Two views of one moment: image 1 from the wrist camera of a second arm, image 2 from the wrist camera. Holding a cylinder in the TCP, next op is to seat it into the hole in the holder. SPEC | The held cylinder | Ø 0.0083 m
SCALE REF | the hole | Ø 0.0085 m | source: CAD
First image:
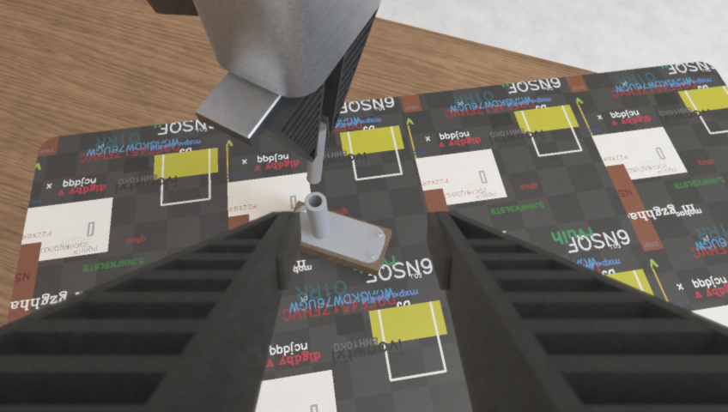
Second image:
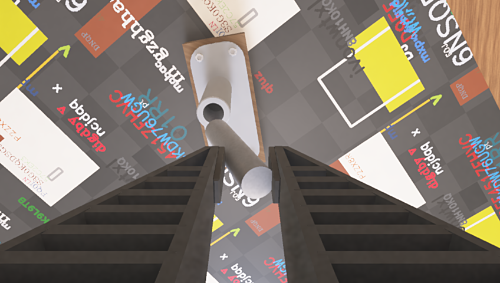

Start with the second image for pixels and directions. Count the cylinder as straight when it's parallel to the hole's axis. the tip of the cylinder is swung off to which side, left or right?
left

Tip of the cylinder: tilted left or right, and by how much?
Left by 17°

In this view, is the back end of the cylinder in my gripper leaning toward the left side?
No

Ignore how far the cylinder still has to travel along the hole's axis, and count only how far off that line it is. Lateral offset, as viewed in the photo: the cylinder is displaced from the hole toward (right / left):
Right

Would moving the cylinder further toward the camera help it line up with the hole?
No

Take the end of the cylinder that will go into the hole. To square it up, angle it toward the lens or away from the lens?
Toward the lens

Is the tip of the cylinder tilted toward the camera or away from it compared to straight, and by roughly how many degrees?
Away from the camera, 4°
